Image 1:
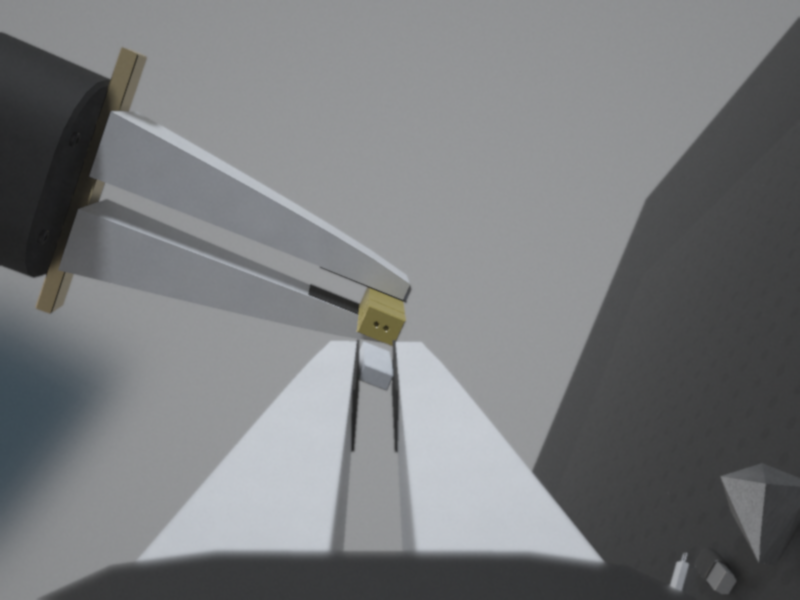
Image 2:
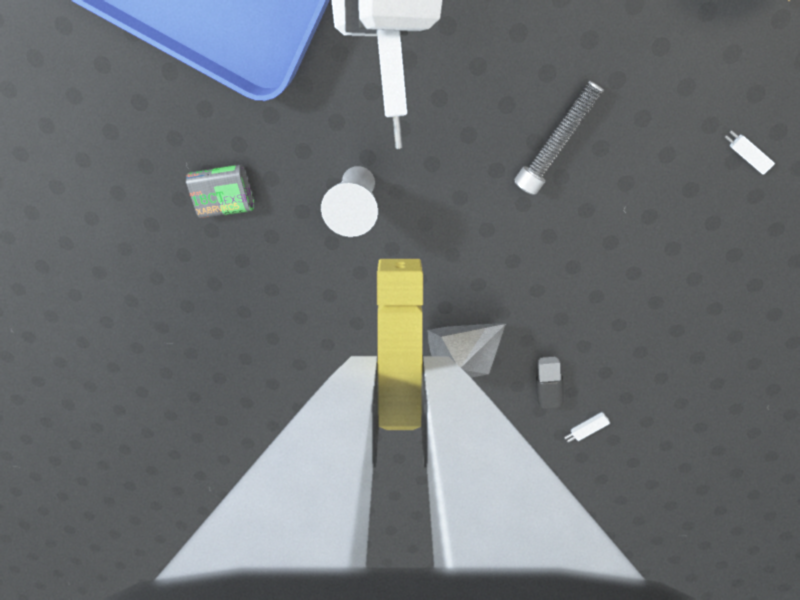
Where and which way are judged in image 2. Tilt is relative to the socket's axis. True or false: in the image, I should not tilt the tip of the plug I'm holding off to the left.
False

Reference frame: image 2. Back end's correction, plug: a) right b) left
a

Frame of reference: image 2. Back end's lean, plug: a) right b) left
b

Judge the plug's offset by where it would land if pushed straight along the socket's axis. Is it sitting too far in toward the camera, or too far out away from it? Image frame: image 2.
Too far in toward the camera

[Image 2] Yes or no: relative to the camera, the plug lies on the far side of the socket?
No

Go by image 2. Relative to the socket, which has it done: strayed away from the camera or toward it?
toward
